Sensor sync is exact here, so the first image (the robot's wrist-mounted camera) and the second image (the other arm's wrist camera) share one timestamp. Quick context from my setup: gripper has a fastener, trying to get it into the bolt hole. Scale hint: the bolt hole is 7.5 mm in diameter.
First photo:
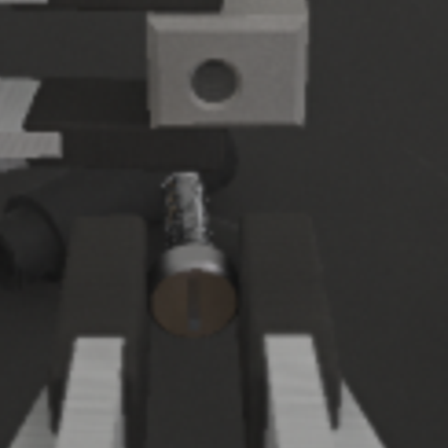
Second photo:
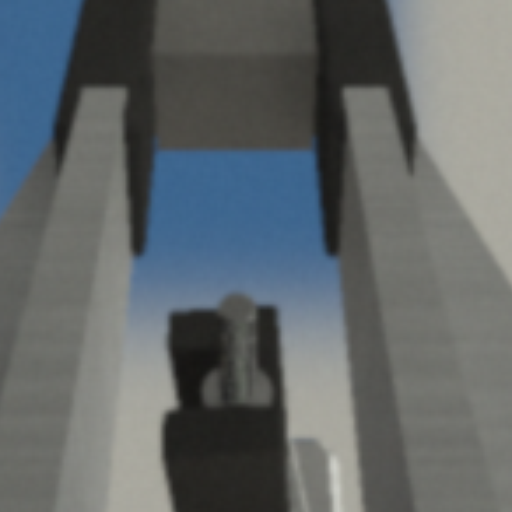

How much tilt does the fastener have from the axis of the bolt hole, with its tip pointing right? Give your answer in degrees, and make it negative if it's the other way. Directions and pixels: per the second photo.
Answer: 0.0
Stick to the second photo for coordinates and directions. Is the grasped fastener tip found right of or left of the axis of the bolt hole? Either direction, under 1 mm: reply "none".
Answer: Right
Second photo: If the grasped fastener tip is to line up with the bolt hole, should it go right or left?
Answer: Left
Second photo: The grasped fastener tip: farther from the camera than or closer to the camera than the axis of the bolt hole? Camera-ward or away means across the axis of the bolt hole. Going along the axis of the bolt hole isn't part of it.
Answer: Closer
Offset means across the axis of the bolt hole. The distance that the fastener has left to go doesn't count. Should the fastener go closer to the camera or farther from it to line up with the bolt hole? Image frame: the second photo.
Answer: Farther
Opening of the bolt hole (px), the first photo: [214, 85]
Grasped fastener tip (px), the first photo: [183, 189]
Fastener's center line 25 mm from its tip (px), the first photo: [193, 296]
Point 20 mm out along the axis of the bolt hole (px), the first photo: [217, 145]
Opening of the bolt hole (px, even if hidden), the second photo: [226, 107]
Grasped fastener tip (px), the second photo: [237, 306]
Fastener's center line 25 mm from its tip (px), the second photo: [237, 401]
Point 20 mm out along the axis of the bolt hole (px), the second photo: [227, 212]
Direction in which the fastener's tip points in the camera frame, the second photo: [0.00, -0.76, -0.65]
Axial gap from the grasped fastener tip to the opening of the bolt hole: 35 mm
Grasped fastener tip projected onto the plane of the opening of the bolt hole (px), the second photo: [237, 131]
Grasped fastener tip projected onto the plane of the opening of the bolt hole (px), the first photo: [183, 76]
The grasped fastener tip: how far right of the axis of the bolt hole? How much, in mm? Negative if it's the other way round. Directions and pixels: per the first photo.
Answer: -5
